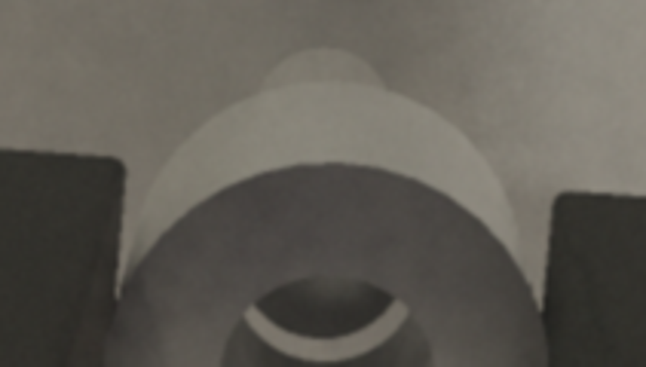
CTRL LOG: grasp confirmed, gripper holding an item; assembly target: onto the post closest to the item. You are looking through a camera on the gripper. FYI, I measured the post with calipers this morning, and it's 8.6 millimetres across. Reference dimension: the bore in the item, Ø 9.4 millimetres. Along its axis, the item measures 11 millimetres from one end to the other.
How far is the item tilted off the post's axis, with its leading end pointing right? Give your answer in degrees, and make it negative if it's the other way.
0
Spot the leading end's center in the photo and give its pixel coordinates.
[326, 269]
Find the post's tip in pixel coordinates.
[323, 257]
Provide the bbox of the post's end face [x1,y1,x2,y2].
[238, 174, 408, 339]
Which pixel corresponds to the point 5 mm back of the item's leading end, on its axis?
[326, 318]
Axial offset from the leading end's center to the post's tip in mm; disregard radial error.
1 mm
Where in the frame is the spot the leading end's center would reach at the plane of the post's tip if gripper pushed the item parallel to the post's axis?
[326, 258]
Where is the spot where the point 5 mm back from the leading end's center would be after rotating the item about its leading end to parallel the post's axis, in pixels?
[326, 317]
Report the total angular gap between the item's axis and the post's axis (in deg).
0 degrees
